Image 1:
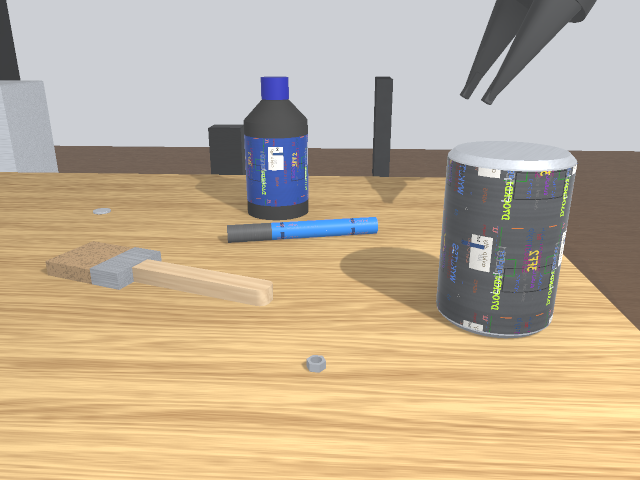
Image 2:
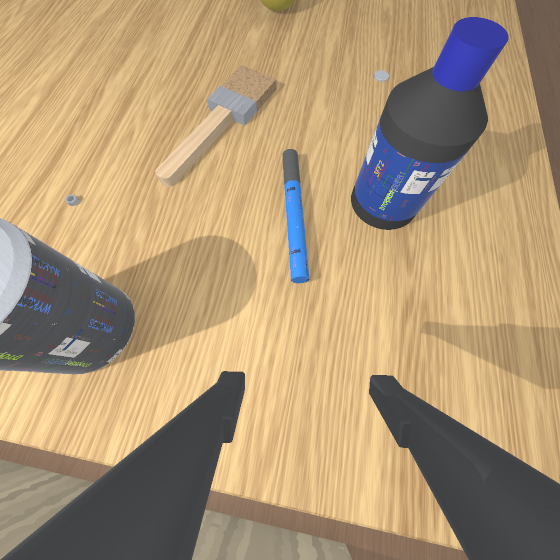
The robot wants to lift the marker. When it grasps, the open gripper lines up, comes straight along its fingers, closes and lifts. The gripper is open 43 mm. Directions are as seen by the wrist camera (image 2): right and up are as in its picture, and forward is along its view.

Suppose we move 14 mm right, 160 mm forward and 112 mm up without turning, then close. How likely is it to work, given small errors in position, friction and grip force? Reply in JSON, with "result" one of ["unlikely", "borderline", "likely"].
{"result": "borderline"}
